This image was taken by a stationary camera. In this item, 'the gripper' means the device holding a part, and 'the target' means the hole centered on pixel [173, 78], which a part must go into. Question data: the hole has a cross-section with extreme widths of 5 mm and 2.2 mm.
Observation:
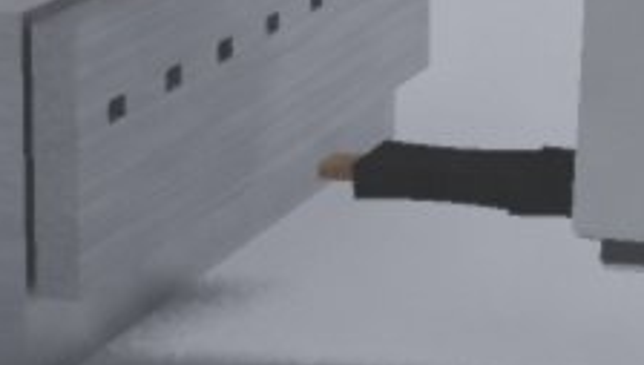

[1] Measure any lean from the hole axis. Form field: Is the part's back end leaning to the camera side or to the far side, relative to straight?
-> The back end leans 8° to the camera side.
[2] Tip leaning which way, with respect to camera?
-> Away from the camera.
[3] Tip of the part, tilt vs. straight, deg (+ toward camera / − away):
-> -8°
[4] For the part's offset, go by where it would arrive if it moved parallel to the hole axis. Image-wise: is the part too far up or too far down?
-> Too far down
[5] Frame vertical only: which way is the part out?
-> Toward the bottom
